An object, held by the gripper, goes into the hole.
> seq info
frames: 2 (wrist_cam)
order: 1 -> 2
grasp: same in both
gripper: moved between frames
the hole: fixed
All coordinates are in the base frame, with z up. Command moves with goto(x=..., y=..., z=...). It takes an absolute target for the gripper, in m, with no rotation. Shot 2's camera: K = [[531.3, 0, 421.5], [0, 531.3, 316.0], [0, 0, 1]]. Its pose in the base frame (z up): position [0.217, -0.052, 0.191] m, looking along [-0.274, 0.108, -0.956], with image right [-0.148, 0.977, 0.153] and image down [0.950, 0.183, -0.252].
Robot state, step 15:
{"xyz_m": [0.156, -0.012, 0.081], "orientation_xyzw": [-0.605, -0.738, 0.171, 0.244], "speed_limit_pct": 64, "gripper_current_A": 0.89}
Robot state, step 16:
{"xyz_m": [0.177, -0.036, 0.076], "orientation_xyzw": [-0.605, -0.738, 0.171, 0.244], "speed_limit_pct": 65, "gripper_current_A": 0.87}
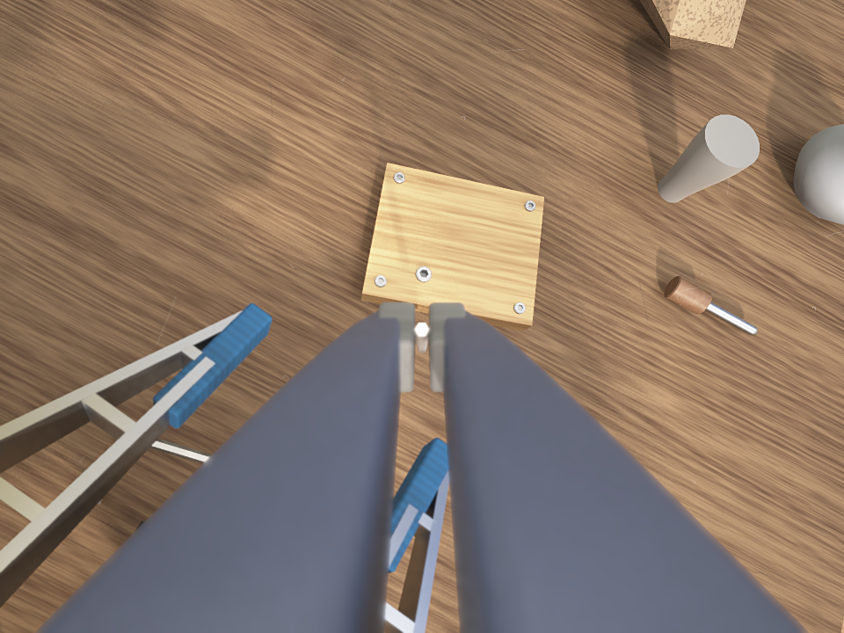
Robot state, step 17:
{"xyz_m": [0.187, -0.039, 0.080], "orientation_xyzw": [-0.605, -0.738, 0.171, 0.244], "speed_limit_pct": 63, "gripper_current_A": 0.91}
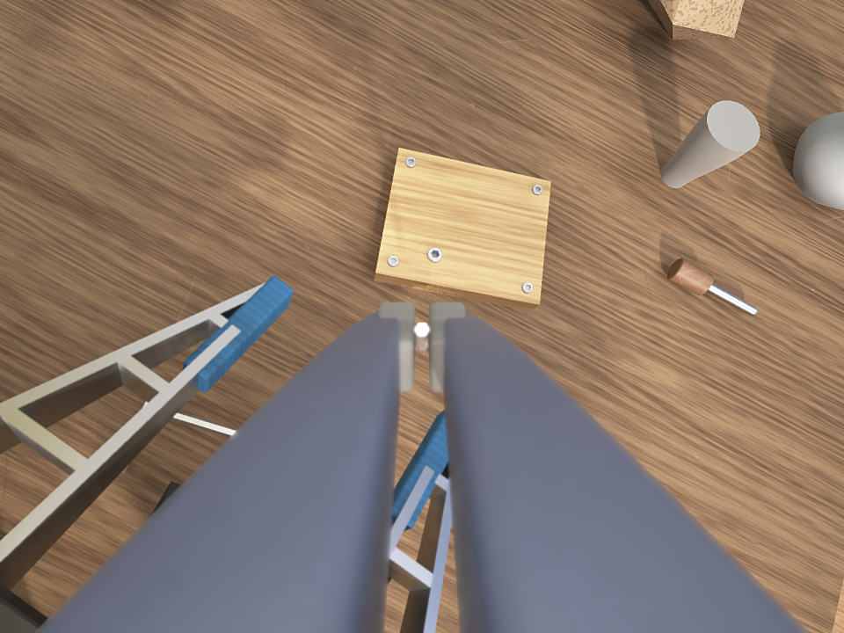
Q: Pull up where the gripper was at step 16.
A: [0.177, -0.036, 0.076]

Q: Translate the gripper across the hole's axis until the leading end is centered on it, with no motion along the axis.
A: goto(x=0.150, y=-0.039, z=0.080)

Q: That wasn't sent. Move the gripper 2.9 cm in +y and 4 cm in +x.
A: goto(x=0.227, y=-0.010, z=0.080)
